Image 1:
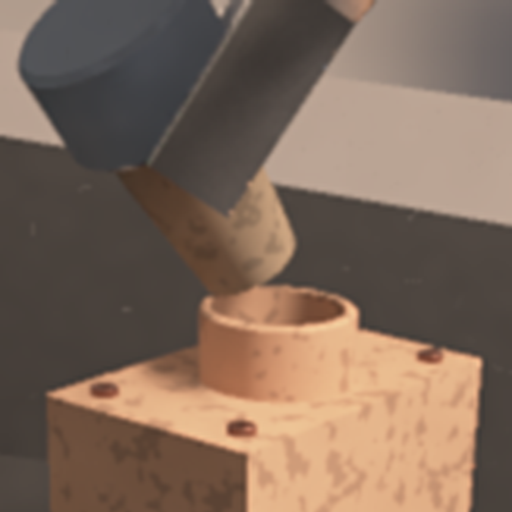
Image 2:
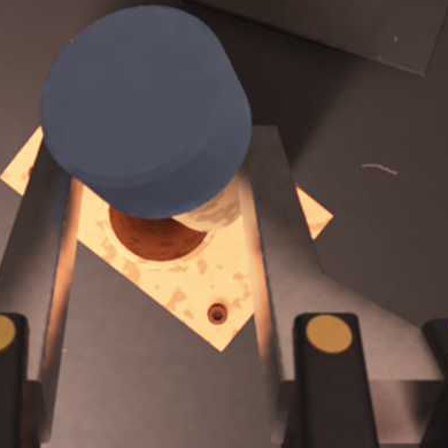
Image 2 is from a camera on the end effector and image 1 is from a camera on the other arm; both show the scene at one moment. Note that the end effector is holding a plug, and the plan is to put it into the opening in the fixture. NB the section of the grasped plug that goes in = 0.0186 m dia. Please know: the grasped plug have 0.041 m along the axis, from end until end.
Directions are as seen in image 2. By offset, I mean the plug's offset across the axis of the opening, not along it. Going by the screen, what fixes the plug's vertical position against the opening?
Bring it lower

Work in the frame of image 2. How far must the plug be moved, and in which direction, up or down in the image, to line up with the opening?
4 mm down

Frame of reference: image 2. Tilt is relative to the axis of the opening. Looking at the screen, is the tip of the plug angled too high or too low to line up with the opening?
Too low

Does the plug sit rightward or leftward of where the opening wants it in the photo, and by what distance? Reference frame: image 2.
Rightward, 9 mm

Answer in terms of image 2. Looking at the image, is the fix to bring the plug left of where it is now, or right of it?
The fix is to bring it left.

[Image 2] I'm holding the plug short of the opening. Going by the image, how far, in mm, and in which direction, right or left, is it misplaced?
9 mm, right

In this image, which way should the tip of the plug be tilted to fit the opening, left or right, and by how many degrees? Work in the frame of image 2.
Left, 18.1 degrees

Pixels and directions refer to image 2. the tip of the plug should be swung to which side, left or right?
left

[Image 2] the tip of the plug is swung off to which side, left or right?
right
